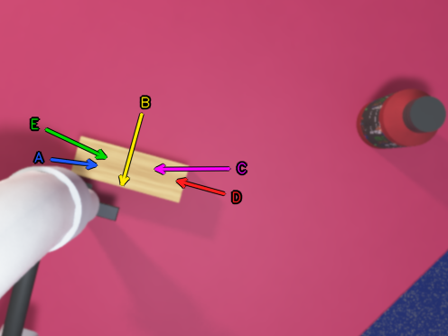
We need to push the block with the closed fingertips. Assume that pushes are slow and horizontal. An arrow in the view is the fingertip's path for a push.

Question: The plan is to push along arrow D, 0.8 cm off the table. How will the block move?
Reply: It slides along with almost no turn.

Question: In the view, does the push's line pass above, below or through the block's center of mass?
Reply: Through it

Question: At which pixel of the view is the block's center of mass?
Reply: (130, 169)

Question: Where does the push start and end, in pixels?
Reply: From (223, 193) to (177, 181)
